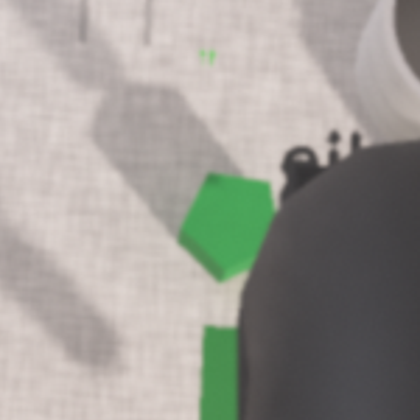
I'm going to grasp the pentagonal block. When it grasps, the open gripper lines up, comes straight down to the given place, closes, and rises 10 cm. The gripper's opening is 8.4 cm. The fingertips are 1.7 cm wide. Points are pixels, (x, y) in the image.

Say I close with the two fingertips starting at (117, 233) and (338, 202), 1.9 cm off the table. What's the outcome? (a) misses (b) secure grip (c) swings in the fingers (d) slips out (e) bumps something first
b
